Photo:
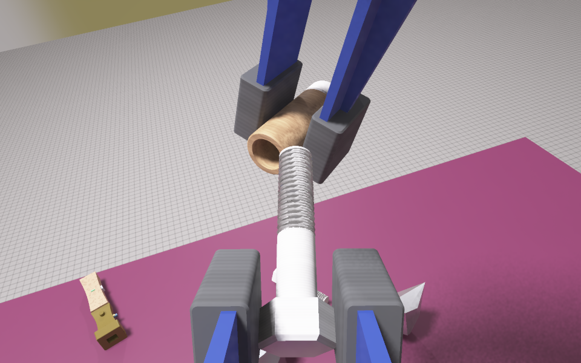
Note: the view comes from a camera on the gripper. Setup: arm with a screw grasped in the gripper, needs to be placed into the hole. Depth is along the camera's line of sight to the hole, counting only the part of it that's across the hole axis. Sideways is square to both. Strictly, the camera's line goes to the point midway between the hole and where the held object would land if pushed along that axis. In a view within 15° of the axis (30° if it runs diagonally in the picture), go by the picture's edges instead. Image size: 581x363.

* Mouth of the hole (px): (266, 154)
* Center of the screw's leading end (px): (295, 156)
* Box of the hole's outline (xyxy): [252, 138, 281, 169]
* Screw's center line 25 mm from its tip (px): (296, 230)
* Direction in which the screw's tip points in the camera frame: [0.00, -0.81, 0.59]
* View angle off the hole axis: 50°
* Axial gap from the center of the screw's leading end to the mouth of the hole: 2.7 mm
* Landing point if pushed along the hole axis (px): (300, 151)

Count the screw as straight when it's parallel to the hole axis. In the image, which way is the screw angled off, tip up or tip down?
Tip up

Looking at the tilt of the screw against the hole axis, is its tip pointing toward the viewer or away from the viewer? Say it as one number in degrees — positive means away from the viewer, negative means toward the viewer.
8

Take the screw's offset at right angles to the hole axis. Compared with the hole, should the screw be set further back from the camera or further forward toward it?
Further back

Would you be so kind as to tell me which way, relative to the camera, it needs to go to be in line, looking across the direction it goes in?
Away from the camera
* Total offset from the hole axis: 13.7 mm
